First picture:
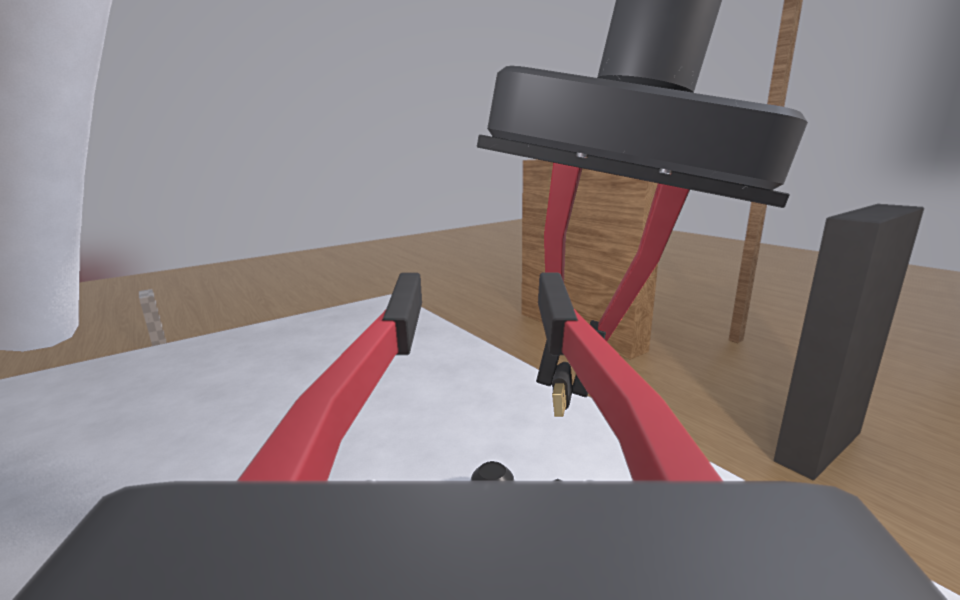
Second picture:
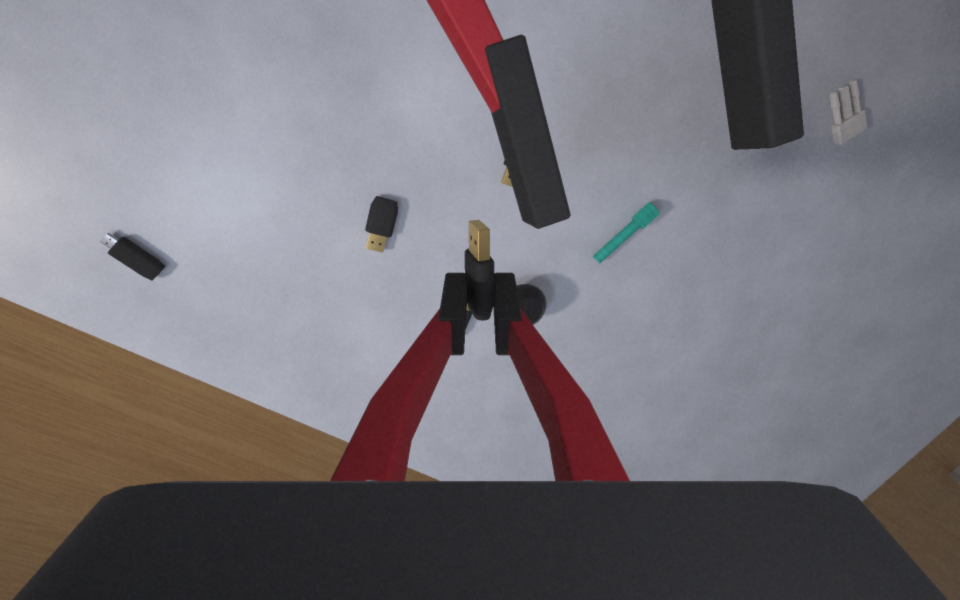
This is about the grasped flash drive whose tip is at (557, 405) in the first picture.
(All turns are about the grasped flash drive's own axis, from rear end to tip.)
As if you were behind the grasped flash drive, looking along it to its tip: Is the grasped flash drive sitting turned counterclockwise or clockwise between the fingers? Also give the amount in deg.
19° clockwise
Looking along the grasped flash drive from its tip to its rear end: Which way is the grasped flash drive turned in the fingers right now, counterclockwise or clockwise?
counterclockwise
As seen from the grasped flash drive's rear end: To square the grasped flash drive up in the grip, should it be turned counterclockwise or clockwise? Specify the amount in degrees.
19° counterclockwise
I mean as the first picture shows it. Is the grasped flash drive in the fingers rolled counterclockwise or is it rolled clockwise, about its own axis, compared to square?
counterclockwise
